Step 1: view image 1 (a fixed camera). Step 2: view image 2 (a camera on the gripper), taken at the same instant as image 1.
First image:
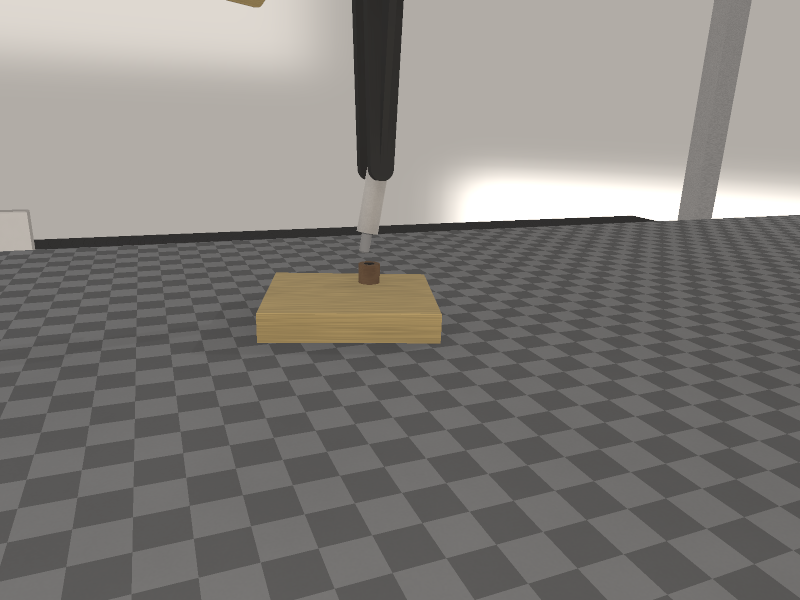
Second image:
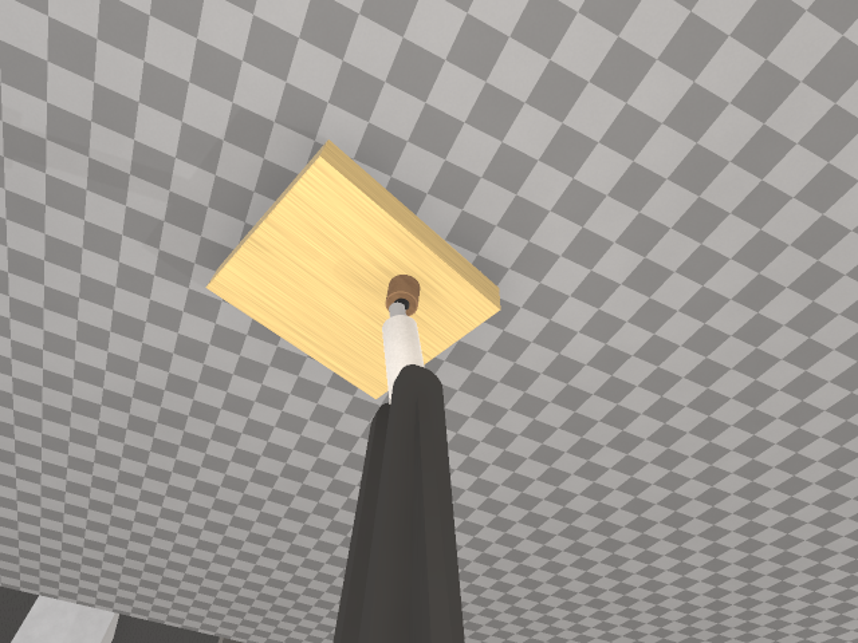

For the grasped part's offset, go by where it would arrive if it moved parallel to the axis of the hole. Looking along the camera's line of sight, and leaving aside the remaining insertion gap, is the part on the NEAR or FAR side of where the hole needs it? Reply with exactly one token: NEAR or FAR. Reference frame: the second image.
NEAR
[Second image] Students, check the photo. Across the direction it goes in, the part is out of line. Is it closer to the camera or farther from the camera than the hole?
Closer
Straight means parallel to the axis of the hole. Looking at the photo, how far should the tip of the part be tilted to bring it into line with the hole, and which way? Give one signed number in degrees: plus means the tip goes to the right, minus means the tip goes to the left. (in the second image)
11°
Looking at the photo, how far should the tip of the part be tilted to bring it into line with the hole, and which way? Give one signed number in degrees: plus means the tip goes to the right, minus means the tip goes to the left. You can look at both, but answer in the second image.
11°
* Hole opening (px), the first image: [369, 263]
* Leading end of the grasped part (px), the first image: [363, 252]
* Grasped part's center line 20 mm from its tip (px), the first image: [370, 215]
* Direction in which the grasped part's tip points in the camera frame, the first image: [-0.18, 0.97, 0.17]
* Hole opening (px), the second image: [401, 304]
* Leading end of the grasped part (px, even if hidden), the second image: [396, 307]
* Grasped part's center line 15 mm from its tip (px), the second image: [400, 336]
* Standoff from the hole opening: 6 mm
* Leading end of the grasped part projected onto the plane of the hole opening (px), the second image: [398, 297]
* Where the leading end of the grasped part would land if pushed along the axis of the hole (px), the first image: [363, 262]
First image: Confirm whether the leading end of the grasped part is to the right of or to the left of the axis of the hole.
Left
